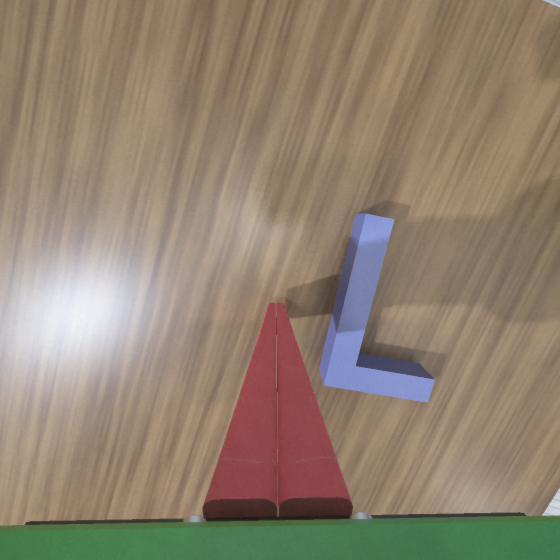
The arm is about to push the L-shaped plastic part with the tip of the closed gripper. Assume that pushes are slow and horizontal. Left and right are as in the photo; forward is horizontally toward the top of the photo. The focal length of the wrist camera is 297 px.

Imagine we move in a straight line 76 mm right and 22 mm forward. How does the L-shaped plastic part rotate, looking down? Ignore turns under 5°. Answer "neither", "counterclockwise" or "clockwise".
clockwise

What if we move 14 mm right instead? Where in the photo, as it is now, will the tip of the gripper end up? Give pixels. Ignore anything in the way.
(300, 315)

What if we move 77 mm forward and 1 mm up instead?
(276, 172)
